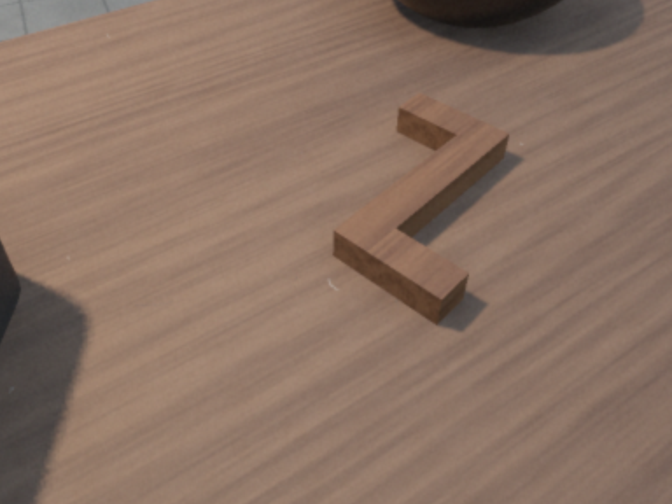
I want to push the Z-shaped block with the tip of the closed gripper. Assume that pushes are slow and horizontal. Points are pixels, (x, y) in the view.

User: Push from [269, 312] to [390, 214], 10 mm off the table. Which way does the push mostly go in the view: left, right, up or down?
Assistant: right

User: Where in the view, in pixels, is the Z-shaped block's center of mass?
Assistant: [426, 190]

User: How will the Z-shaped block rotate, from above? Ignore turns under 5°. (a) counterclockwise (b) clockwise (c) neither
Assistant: c
